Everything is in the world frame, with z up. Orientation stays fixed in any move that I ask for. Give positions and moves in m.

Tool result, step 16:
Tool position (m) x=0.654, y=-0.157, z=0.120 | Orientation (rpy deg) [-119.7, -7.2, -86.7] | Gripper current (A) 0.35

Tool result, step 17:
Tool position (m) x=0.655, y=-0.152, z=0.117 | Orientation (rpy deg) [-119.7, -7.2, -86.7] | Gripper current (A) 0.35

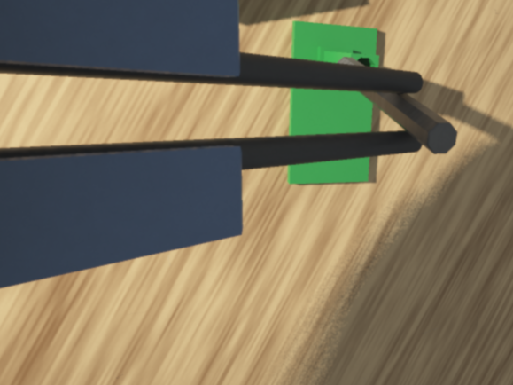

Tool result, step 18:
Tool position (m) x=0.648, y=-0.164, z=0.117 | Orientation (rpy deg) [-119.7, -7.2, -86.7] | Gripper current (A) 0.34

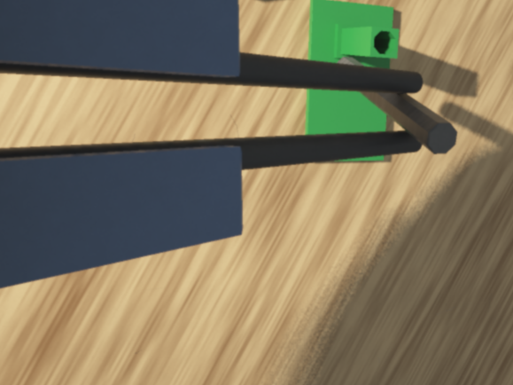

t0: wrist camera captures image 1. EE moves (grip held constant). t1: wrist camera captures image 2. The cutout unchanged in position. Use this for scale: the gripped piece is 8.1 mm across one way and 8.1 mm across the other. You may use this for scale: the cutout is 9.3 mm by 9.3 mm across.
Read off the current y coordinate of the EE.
-0.164
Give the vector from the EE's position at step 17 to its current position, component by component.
x=-0.007, y=-0.012, z=0.000
